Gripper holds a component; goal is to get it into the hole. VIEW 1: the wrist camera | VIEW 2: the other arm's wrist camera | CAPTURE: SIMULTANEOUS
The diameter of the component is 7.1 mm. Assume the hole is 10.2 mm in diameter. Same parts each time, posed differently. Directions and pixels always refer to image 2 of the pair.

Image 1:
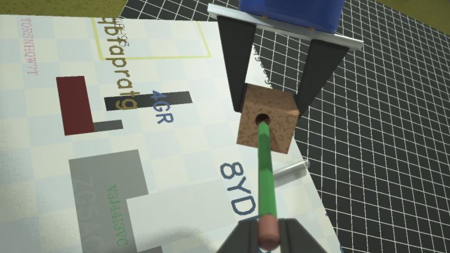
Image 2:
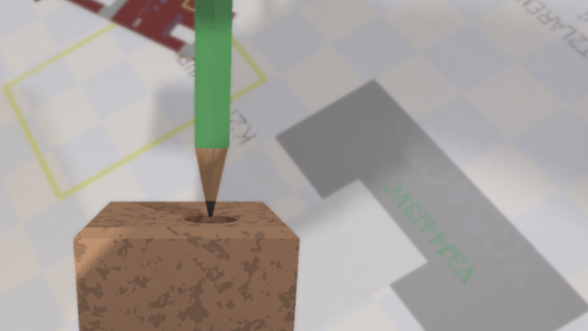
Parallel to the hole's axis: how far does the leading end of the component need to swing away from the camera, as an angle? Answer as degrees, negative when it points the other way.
0
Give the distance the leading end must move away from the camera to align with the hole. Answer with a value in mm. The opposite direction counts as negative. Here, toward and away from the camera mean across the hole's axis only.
0.0
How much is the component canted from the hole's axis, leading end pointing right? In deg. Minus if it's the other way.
0

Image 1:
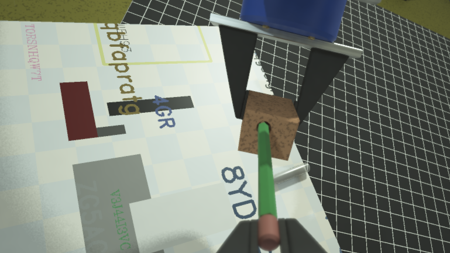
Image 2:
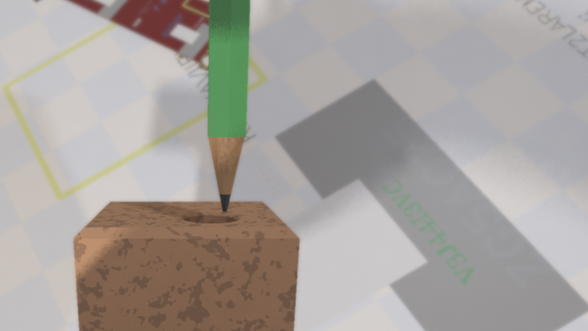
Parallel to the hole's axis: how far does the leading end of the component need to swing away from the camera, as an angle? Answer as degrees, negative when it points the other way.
0
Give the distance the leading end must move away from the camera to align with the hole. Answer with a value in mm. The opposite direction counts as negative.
+5.7
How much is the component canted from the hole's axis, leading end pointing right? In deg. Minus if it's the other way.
0

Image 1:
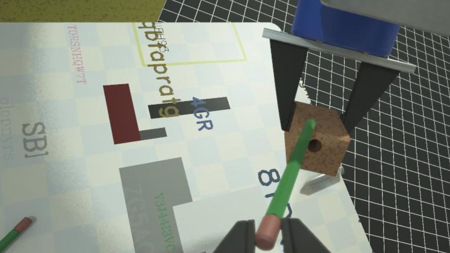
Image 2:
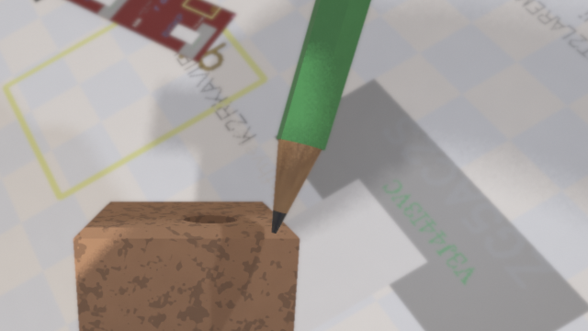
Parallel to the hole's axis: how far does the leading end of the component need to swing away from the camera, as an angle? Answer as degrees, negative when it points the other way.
+3
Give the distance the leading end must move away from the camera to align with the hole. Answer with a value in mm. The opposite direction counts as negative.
+20.3
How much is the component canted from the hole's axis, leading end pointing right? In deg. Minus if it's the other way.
-14
